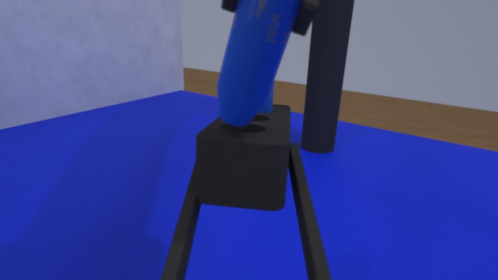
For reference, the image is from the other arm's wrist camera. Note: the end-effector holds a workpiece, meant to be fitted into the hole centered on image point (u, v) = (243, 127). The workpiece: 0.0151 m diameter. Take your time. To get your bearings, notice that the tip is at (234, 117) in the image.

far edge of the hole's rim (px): (243, 123)
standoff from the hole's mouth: 5.4 mm
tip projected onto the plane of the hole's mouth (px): (233, 135)
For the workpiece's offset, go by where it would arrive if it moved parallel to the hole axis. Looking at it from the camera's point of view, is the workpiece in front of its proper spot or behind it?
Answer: front
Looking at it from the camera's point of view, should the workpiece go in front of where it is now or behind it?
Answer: behind
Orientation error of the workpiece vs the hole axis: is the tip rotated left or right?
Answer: left
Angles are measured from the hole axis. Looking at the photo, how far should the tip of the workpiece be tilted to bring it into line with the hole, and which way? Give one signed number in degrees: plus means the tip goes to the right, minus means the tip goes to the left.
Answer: 13.1°
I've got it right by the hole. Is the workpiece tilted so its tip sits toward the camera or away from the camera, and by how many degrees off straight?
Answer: Tip away from the camera, 18.4°
